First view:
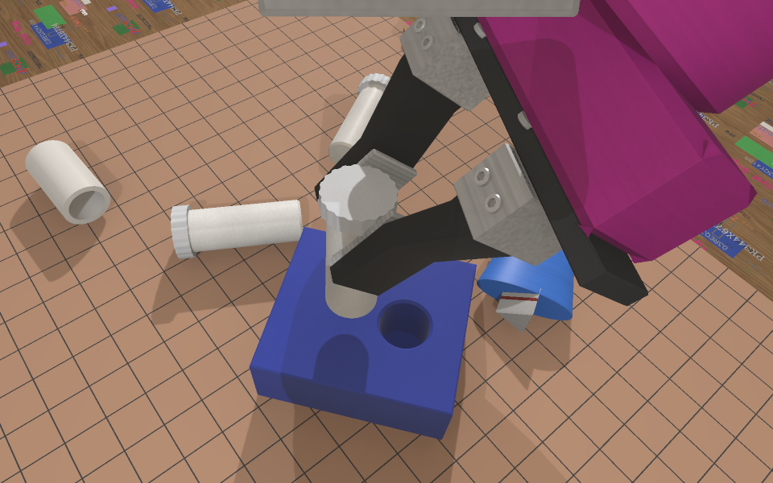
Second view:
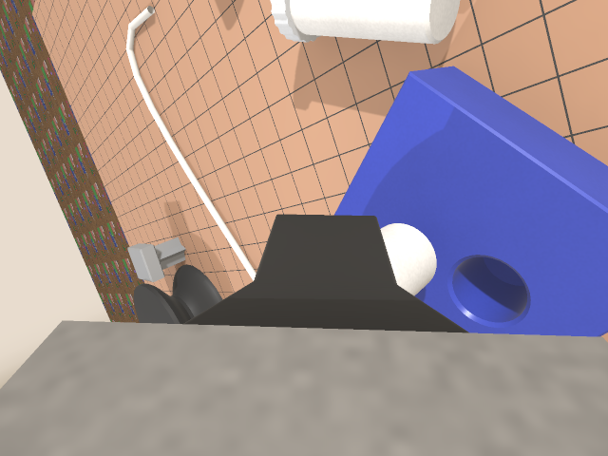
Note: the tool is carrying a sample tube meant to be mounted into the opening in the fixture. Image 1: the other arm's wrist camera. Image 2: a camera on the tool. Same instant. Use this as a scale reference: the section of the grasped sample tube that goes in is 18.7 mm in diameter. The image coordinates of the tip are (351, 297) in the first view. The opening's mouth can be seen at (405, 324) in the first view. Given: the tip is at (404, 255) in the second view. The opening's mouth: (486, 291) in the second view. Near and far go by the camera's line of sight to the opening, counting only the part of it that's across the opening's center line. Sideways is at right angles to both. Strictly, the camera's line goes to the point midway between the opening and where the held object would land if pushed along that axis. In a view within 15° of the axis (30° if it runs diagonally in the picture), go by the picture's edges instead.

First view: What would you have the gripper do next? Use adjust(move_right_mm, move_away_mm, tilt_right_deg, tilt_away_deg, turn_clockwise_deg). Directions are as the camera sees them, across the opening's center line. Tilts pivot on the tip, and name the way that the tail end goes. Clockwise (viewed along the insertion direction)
adjust(20.9, -2.1, -1, -4, 0)
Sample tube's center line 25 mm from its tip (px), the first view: (354, 254)
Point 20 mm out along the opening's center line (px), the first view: (410, 296)
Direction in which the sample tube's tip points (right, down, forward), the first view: [-0.09, 0.64, 0.76]
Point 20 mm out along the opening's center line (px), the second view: (454, 329)
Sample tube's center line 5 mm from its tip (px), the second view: (395, 262)
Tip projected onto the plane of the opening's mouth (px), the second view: (424, 240)
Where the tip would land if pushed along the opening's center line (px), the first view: (350, 313)
